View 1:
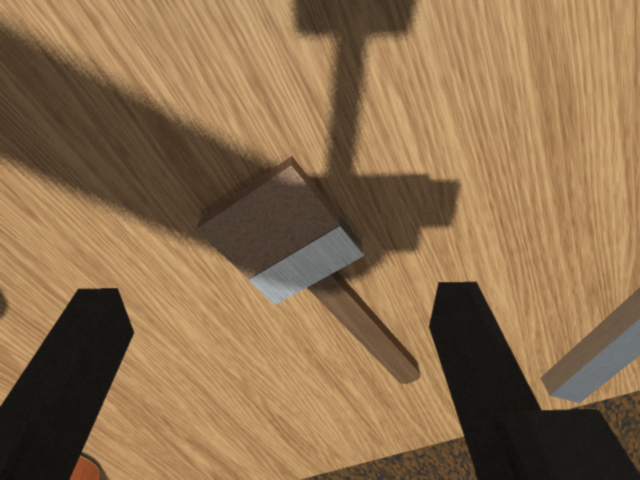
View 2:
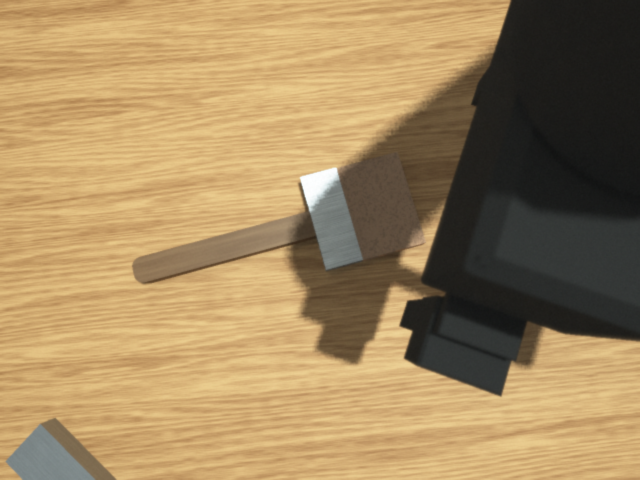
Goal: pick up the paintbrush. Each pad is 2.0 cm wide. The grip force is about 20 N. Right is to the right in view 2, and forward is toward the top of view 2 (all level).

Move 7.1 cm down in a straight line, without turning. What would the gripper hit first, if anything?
Nothing
